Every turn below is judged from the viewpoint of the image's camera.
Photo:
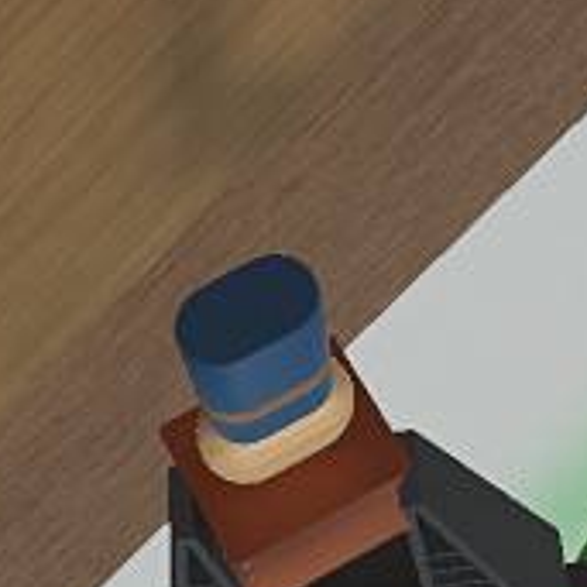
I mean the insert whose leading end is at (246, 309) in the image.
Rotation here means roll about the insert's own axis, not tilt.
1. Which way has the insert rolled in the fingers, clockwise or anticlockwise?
Anticlockwise
